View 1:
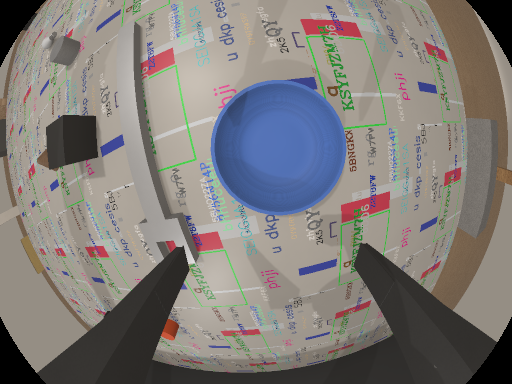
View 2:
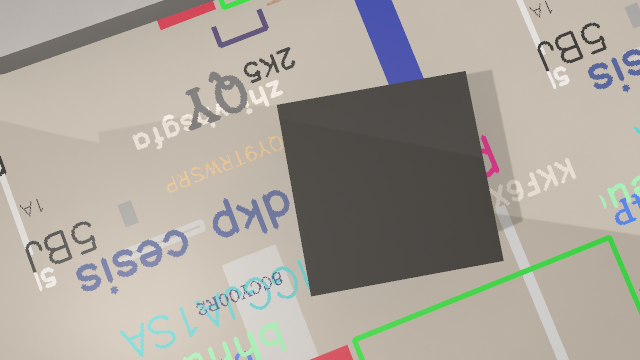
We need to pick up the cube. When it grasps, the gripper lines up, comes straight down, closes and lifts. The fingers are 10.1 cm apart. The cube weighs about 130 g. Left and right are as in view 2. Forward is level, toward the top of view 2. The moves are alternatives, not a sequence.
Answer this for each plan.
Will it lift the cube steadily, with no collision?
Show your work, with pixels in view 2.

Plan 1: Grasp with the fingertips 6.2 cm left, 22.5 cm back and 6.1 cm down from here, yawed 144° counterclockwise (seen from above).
Open fingertips: (264, 283) and (403, 8)
Their height above the table: 1.9 cm
Way in: clear.
The fingers overlap it by 3.3 cm from their tips.
They meet a corner or a slope.
That's too steep for friction to hold.
Answer: No

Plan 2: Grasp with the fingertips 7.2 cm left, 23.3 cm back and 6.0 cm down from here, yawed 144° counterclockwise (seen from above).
Open fingertips: (231, 310) and (372, 32)
Their height above the table: 1.9 cm
Way in: clear.
The fingers overlap it by 3.3 cm from their tips.
They meet a corner or a slope.
That's too steep for friction to hold.
Answer: No

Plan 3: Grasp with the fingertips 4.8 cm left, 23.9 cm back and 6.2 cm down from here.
Open fingertips: (352, 39) and (402, 344)
Their height above the table: 1.7 cm
Way in: clear.
The fingers overlap it by 3.5 cm from their tips.
Width at the pads: 5.1 cm
Once gripped, the pads press on it head-on.
Weight: about 130 g
Center of mass: (379, 187), 0.1 cm horizontally from the middle of where it's gripped
The pads can hold that.
Answer: Yes

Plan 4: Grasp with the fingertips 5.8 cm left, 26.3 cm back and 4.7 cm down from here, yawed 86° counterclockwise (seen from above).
Open fingertips: (182, 280) and (519, 248)
Their height above the table: 3.2 cm
Way in: clear.
The fingers overlap it by 1.9 cm from their tips.
Width at the pads: 5.2 cm
Once gripped, the pads press on it head-on.
Weight: about 130 g
Center of mass: (379, 187), 2.3 cm horizontally from the middle of where it's gripped
The pads can hold that.
Answer: Yes

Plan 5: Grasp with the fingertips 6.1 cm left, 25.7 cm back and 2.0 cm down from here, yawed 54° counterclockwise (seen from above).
Open fingertips: (169, 160) and (525, 343)
Their height above the table: 5.9 cm
Way in: clear.
Between the pads: nothing. They close 0.7 cm short of it.
Answer: No
